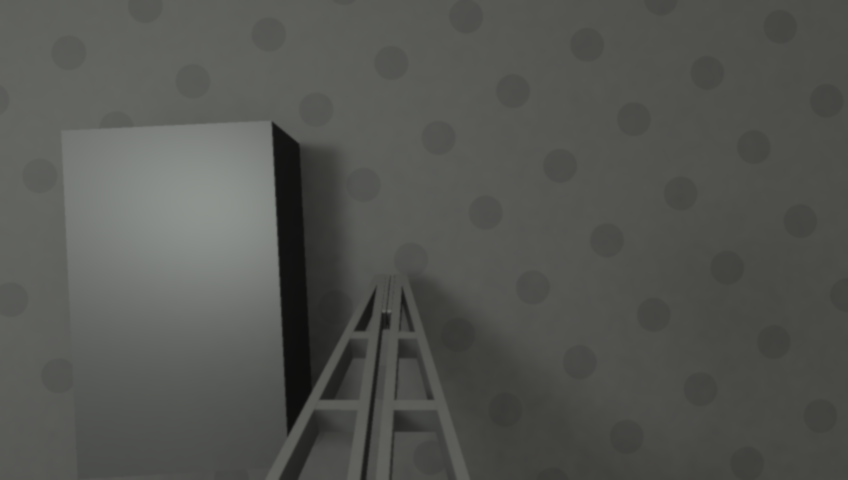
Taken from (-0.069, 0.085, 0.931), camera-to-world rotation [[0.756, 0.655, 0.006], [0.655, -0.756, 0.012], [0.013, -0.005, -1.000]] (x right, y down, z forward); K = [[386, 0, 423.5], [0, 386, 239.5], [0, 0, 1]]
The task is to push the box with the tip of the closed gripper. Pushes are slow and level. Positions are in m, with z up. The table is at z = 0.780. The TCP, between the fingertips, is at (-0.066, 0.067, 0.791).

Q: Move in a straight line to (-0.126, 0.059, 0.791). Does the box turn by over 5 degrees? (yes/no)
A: yes

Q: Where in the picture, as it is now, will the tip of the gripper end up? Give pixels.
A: (250, 192)

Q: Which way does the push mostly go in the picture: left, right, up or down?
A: left

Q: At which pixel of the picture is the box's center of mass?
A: (200, 293)

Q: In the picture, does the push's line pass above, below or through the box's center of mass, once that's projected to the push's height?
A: Above it
